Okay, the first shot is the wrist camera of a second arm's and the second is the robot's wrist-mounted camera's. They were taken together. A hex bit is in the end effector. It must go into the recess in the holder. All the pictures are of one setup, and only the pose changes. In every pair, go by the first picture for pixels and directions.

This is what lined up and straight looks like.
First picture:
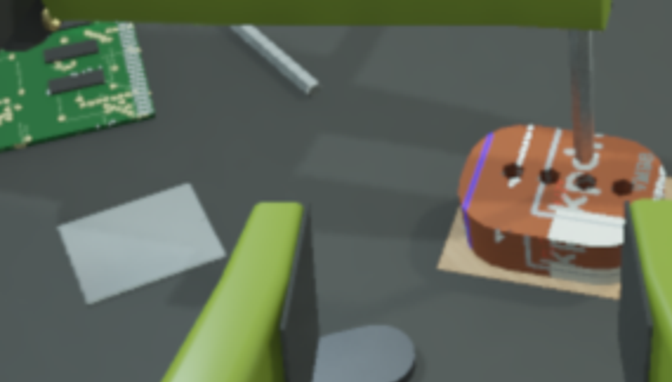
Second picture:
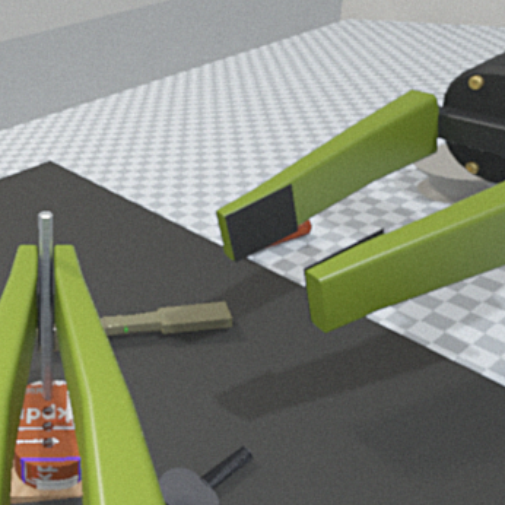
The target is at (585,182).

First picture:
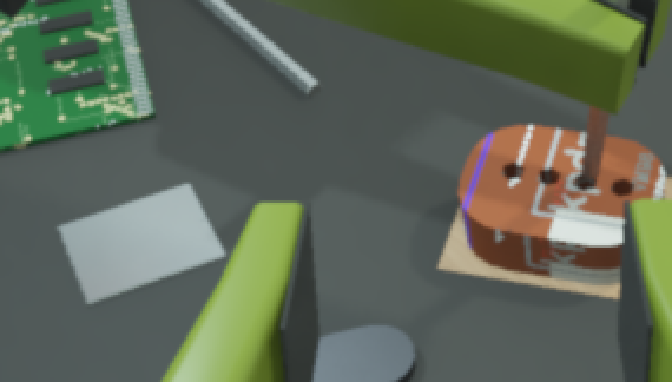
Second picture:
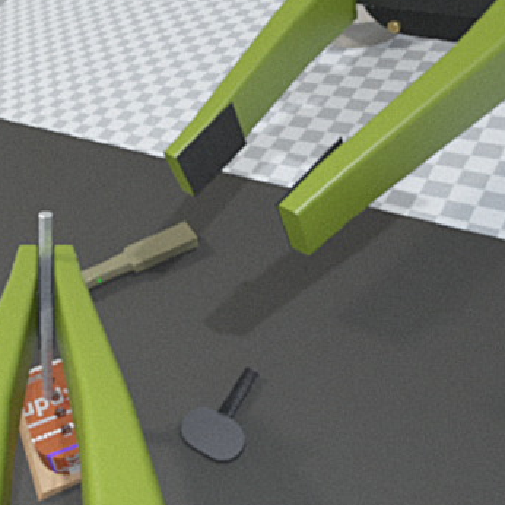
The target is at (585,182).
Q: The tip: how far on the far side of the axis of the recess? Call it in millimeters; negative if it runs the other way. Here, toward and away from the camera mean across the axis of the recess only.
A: 3
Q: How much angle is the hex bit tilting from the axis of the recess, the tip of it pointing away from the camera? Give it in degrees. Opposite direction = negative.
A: 15
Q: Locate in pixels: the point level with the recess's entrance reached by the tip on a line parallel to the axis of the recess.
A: (590,172)
